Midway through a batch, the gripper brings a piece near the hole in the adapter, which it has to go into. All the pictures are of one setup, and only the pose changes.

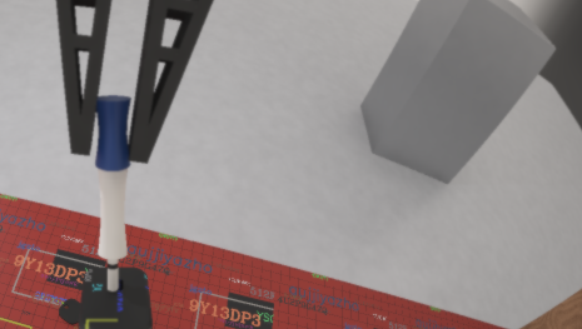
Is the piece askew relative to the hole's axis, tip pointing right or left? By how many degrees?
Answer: 0°
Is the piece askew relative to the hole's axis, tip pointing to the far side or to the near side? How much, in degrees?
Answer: 4° to the near side
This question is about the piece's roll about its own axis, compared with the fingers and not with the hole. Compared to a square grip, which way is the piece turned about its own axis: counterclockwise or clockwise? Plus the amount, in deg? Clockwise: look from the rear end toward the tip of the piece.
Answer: 0°

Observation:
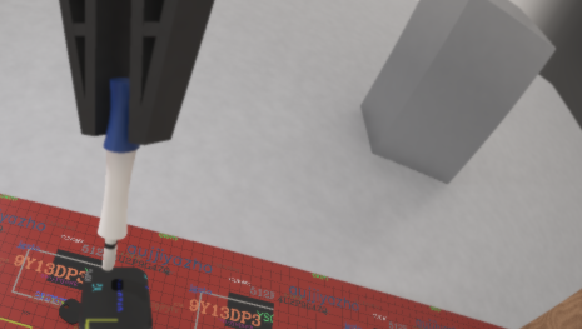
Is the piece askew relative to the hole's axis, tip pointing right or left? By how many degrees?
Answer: 6° left
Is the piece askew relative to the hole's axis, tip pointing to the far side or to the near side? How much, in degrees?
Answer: 1° to the near side
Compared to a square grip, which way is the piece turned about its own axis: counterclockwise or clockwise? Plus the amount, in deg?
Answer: 24° counterclockwise

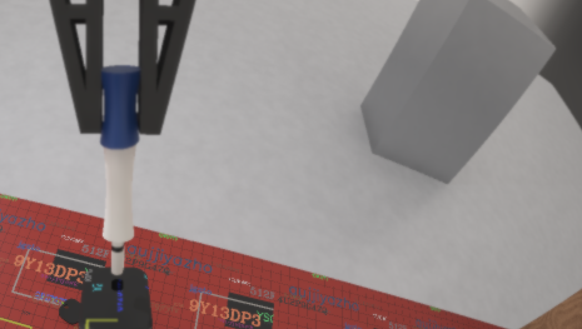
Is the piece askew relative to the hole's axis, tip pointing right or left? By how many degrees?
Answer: 1° left
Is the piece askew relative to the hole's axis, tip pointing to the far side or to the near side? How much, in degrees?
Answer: 2° to the far side
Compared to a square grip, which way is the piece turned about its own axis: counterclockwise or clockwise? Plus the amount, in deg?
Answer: 8° clockwise

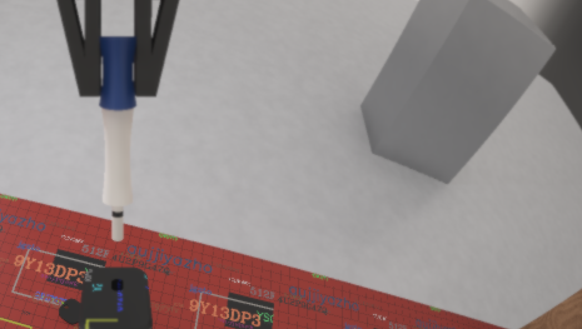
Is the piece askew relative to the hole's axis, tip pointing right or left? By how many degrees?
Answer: 0°
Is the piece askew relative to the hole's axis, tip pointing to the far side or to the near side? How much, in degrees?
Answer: 0°
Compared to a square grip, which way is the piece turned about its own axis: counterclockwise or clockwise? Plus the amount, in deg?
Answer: 0°

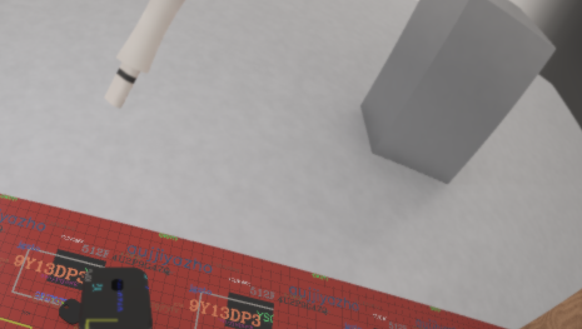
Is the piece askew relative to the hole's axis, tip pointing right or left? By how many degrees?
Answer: 26° left
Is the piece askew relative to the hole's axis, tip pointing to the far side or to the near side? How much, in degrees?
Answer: 5° to the far side

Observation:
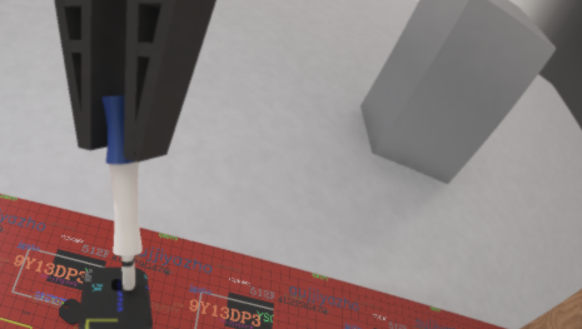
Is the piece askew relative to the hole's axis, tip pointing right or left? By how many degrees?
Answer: 3° right
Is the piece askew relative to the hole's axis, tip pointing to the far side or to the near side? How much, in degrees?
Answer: 10° to the near side
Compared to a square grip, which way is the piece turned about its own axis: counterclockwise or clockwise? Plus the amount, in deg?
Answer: 28° counterclockwise

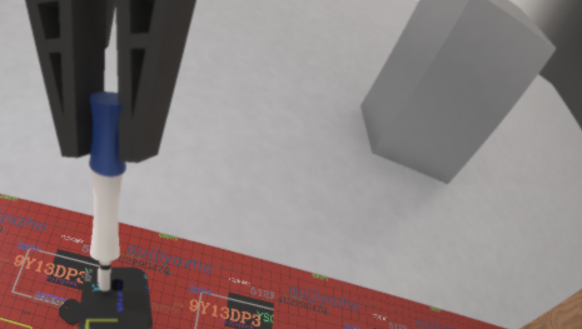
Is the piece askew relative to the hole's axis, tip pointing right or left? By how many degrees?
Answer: 2° left
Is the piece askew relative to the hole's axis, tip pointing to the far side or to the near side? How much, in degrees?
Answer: 2° to the far side
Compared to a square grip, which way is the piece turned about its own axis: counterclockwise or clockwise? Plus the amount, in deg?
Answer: 32° counterclockwise

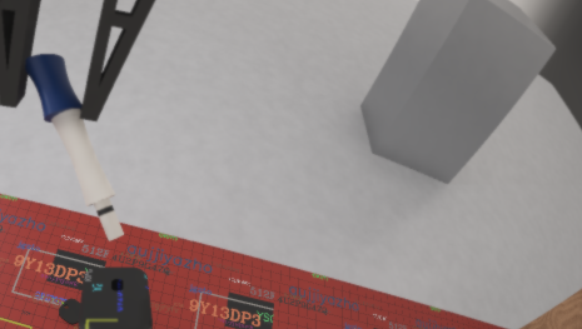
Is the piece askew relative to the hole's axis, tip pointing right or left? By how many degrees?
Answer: 22° right
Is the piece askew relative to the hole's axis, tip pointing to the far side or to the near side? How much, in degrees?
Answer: 24° to the near side
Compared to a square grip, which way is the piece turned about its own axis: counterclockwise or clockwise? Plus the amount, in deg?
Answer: 34° clockwise
